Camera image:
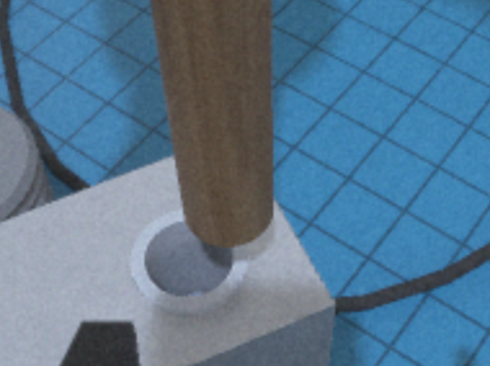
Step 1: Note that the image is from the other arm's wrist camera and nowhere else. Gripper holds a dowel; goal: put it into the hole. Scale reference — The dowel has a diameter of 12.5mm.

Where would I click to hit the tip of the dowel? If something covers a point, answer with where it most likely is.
(228, 212)

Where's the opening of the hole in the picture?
(189, 257)

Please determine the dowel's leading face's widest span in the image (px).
76

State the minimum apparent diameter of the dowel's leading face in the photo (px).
63

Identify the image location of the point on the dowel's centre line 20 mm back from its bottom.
(220, 118)

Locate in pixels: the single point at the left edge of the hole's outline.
(144, 263)

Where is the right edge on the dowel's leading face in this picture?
(266, 207)

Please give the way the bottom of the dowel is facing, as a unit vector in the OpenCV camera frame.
[-0.01, 0.55, 0.84]

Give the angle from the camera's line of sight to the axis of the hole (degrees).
32

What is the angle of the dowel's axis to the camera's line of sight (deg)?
34

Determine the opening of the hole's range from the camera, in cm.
13.5 cm

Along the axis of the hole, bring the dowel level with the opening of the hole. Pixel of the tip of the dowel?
(234, 271)

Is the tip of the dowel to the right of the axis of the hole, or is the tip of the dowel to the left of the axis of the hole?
right

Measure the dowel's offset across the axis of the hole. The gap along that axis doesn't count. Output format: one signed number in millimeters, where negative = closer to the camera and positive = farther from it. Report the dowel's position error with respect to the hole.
-3.5

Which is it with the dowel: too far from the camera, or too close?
Too close to the camera, 3.5 mm.

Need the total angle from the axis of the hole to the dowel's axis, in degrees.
0
